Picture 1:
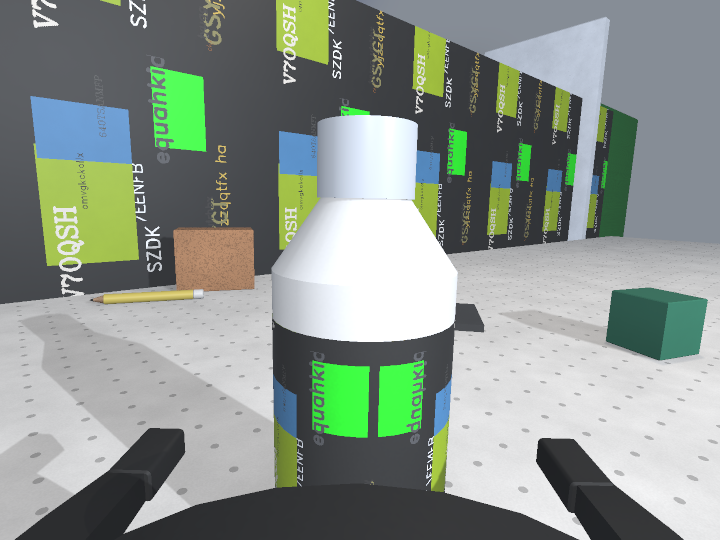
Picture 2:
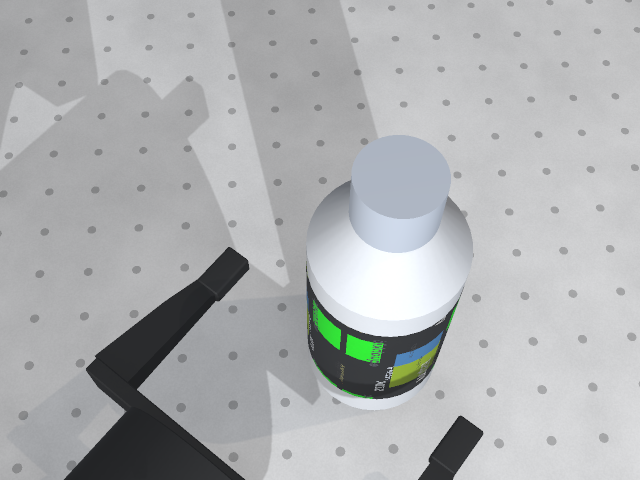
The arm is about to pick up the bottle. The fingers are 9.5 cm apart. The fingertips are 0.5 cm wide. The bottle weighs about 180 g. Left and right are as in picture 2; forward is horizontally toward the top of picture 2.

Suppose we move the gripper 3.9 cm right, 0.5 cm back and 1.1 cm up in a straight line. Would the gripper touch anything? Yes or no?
Yes
